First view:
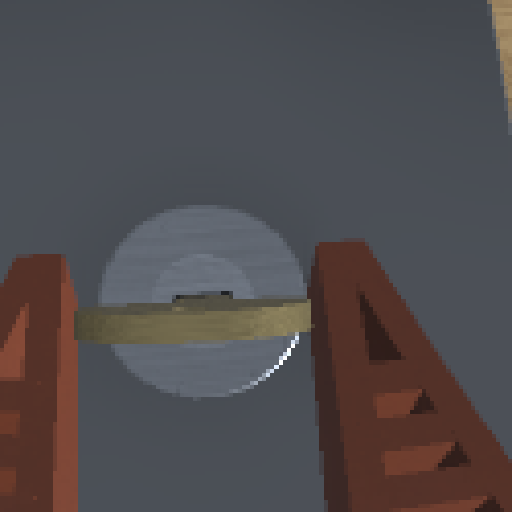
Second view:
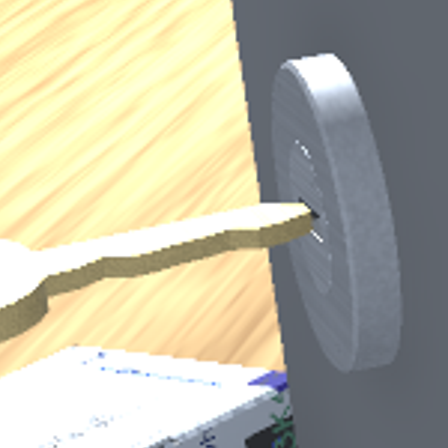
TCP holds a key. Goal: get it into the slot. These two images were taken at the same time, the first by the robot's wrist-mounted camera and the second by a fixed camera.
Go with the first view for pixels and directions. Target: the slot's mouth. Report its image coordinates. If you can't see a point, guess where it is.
(202, 302)
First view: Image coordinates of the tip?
(202, 303)
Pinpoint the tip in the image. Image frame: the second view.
(308, 217)
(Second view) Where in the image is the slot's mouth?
(310, 218)
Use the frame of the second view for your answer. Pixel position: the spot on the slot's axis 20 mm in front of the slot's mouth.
(89, 261)
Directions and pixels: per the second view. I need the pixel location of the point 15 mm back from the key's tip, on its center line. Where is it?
(144, 253)
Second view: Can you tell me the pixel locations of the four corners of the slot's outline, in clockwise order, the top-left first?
(298, 195), (319, 215), (323, 242), (302, 221)
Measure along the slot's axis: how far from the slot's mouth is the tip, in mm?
0.2 mm
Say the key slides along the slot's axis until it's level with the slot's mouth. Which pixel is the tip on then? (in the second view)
(310, 217)
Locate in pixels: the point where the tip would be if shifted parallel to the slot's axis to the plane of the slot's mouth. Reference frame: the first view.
(202, 302)
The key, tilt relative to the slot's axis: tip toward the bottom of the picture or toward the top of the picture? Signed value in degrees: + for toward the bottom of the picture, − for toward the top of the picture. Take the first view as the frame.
0
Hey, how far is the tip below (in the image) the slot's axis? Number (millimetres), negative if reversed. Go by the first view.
0.1
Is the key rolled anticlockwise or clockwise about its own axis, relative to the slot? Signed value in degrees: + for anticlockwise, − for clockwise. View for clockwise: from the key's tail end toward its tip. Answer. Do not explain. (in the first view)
-3
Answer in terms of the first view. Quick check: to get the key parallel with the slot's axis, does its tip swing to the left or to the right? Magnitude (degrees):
2 deg left
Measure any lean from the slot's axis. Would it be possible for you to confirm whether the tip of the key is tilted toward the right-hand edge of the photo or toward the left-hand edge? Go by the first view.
It is tilted toward the right-hand edge.
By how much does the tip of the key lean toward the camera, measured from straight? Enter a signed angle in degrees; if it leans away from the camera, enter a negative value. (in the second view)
-2°
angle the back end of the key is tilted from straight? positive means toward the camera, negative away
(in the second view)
+2°
